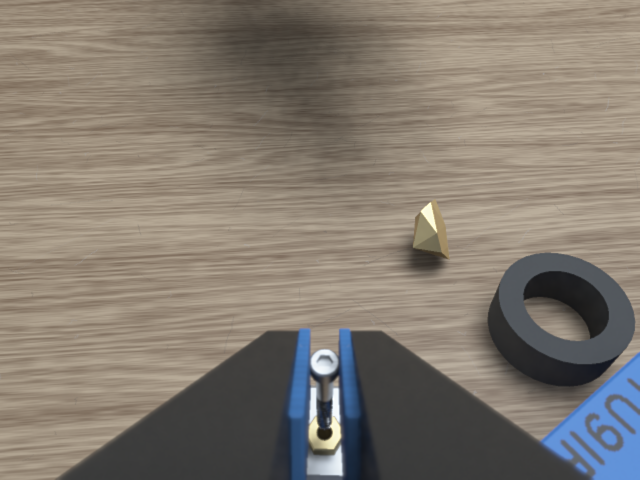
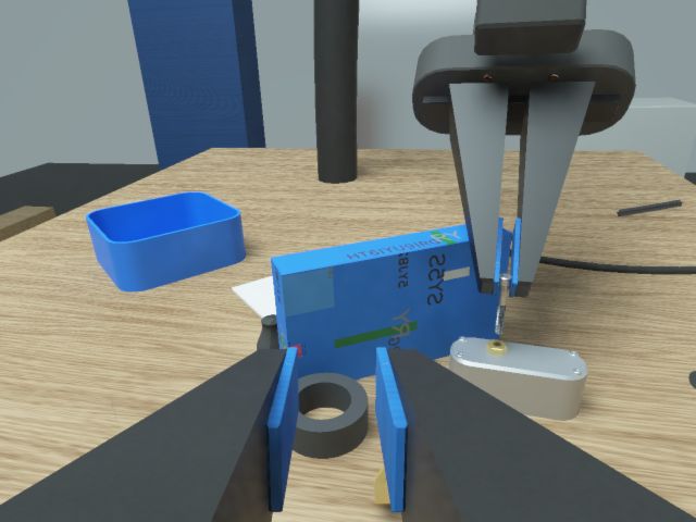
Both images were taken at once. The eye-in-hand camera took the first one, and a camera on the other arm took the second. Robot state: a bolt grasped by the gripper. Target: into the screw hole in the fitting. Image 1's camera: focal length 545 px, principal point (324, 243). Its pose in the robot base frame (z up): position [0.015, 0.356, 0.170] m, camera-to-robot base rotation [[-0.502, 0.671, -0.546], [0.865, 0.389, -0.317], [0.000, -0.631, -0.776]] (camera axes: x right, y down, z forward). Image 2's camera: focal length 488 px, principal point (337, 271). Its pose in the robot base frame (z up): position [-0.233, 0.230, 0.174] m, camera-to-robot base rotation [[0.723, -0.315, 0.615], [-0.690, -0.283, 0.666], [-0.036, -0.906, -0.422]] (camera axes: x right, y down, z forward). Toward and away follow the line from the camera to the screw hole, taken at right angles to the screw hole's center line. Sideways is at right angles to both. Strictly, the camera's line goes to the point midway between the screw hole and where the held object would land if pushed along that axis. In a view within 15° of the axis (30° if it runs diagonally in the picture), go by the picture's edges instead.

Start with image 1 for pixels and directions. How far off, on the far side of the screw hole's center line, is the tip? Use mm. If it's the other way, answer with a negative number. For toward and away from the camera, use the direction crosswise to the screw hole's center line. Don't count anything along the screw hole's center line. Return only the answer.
0.1
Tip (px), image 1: (324, 421)
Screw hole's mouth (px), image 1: (324, 432)
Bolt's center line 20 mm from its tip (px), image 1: (324, 387)
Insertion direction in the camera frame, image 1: [0.00, 0.63, 0.78]
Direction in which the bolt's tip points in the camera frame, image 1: [0.00, 0.63, 0.78]
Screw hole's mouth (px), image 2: (497, 344)
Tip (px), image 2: (498, 332)
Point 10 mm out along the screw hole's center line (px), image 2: (499, 327)
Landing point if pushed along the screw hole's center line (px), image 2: (497, 344)
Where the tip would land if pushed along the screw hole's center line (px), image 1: (324, 432)
